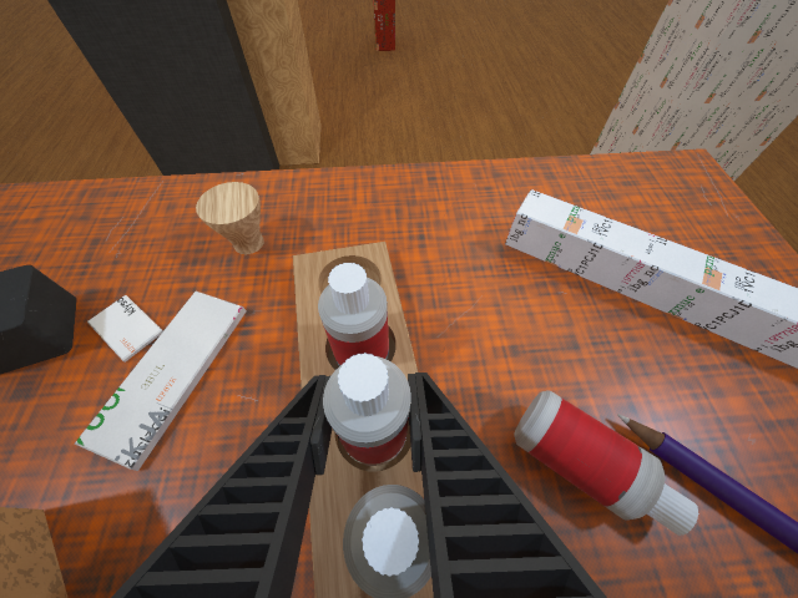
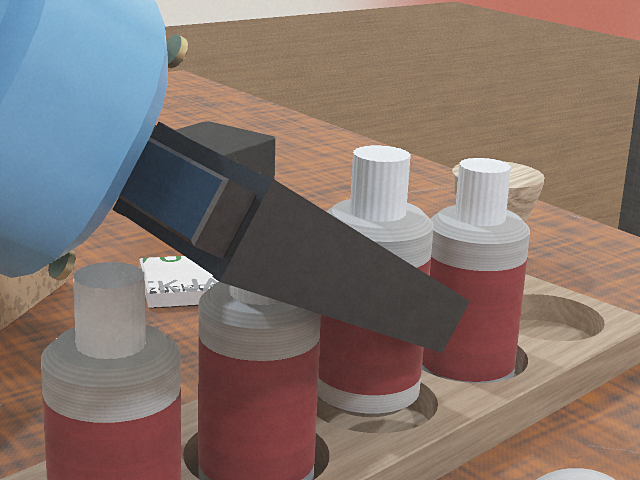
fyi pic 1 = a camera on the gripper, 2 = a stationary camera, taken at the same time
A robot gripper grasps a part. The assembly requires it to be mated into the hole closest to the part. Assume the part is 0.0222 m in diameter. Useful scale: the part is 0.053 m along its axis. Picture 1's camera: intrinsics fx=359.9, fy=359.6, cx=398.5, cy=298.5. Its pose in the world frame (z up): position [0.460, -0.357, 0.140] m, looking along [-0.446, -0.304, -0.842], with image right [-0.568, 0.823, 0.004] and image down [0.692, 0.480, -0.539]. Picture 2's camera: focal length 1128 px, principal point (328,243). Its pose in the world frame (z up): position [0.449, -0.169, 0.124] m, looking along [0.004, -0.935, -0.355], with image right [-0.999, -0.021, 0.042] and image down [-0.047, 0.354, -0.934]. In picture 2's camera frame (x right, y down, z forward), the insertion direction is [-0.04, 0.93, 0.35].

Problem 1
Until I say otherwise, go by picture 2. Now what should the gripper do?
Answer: It's lined up and straight, so slide it straight in.

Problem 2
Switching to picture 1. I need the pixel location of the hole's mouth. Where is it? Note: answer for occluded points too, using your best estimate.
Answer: (374,427)

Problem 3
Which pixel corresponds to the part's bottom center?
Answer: (374,431)

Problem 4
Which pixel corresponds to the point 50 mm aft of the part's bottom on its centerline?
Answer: (363,380)

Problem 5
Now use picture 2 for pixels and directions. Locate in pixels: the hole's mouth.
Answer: (371,399)

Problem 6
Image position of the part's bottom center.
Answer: (365,395)

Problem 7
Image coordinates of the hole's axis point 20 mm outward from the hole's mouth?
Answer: (377,312)

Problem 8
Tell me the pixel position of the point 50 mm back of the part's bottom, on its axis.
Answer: (380,167)

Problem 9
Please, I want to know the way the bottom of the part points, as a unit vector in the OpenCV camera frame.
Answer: [-0.05, 0.93, 0.36]

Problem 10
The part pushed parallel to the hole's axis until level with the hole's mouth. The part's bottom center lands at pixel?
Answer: (365,401)

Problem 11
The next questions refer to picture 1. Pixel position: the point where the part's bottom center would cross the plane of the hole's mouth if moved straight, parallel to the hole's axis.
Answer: (374,432)
